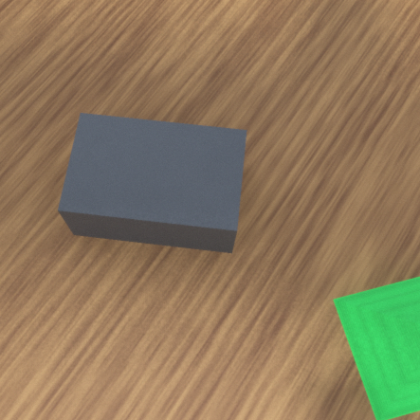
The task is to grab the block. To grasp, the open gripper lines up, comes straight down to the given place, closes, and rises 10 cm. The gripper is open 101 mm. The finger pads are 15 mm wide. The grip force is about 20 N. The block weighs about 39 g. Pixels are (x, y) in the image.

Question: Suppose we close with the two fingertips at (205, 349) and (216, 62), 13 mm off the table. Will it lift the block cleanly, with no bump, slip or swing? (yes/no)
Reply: yes
